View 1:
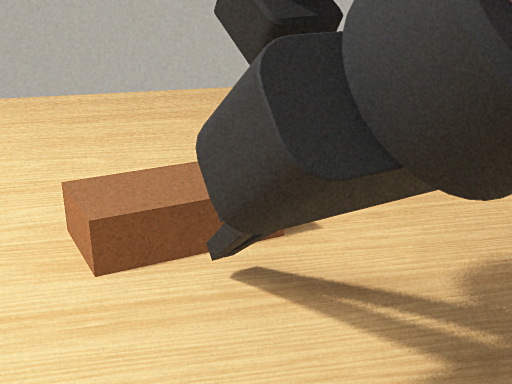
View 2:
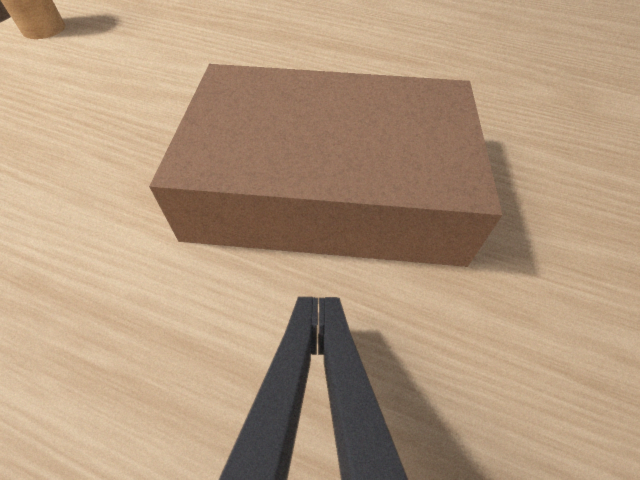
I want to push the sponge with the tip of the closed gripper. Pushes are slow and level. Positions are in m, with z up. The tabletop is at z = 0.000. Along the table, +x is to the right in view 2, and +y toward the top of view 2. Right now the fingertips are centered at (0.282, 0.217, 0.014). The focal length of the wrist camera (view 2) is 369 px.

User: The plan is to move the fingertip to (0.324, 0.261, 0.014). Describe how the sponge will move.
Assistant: It slides, and turns counterclockwise by about 20° (seen from above).

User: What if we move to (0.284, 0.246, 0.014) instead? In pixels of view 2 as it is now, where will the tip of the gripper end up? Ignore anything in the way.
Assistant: (325, 229)
